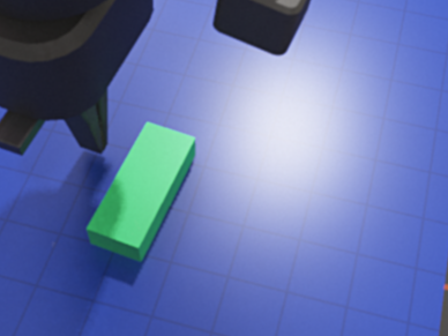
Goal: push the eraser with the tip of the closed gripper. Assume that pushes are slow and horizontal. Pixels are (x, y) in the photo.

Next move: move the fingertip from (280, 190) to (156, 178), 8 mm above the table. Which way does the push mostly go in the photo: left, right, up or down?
left

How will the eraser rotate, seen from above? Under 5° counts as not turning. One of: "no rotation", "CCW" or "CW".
CCW
